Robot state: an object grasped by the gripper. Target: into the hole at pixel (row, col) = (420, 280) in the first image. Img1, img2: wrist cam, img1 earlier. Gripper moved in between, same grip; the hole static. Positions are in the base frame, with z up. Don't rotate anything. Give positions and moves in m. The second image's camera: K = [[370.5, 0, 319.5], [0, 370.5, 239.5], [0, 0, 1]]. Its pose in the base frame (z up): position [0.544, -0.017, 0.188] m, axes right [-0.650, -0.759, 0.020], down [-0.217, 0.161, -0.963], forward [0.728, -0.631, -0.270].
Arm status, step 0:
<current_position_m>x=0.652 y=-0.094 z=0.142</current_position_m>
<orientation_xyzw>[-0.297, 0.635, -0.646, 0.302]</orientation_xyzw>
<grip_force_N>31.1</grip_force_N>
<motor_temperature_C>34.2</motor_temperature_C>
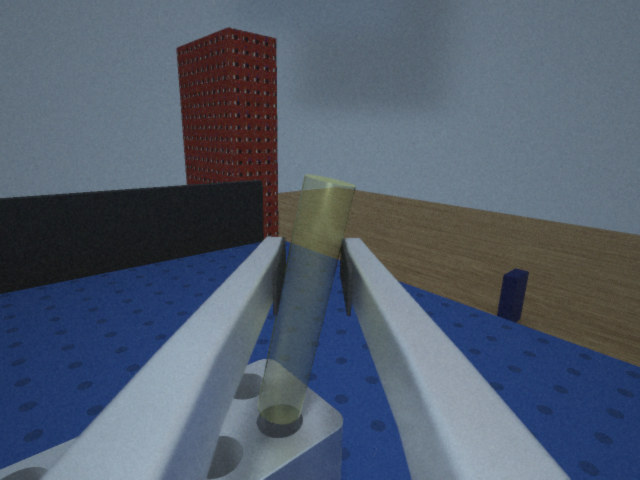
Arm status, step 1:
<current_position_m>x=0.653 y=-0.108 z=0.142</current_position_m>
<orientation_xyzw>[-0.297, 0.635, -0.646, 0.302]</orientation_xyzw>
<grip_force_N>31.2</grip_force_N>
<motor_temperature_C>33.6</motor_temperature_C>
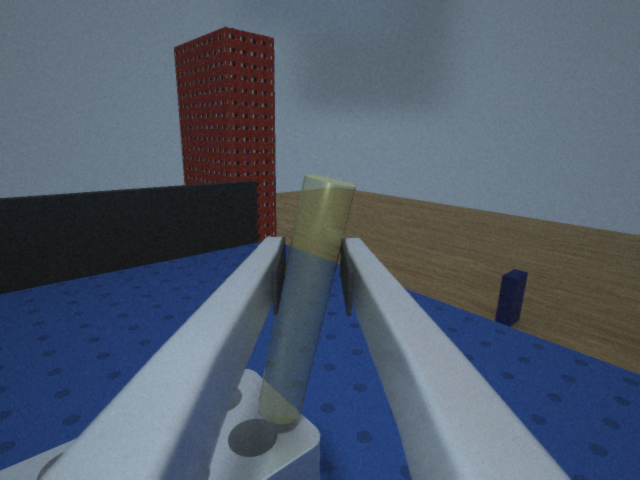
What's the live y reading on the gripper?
-0.108 m

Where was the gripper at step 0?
x=0.652 y=-0.094 z=0.142

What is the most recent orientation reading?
[-0.297, 0.635, -0.646, 0.302]

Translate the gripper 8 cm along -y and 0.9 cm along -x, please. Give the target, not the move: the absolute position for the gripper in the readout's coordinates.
x=0.644 y=-0.188 z=0.142
